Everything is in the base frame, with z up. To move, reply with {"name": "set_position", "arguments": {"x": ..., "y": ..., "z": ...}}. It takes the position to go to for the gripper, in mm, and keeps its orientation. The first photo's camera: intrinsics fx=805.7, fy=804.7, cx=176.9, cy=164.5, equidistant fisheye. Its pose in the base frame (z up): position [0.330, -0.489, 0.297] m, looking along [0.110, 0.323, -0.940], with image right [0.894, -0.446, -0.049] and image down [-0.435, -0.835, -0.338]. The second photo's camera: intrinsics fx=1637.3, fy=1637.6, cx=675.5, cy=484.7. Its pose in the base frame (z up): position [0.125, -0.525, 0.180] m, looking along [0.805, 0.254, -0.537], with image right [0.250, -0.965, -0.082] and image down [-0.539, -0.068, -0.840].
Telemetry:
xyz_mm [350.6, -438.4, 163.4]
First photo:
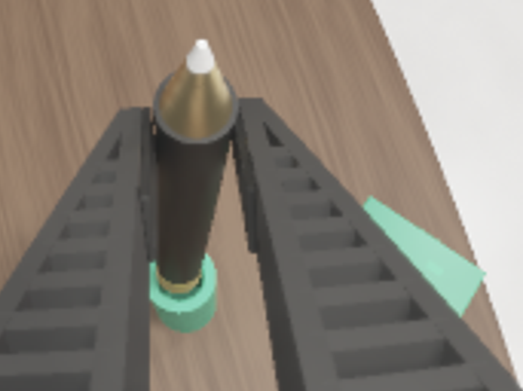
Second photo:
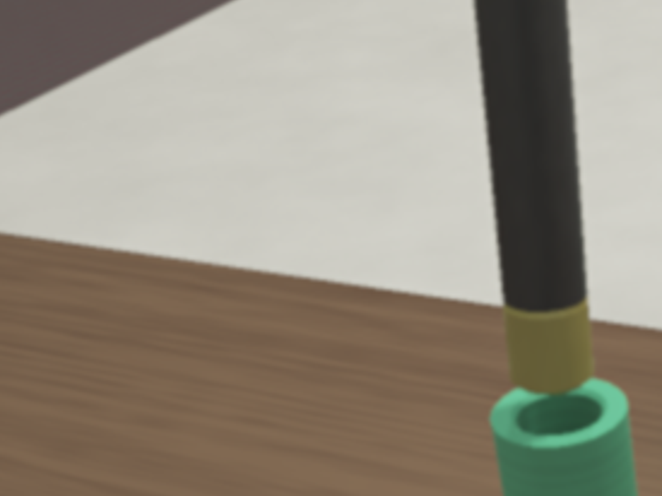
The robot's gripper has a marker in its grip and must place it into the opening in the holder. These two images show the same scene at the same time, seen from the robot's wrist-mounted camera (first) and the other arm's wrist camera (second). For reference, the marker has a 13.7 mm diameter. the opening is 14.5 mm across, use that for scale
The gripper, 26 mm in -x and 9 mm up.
{"name": "set_position", "arguments": {"x": 324.6, "y": -438.4, "z": 172.4}}

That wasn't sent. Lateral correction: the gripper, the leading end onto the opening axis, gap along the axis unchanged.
{"name": "set_position", "arguments": {"x": 350.8, "y": -438.7, "z": 163.4}}
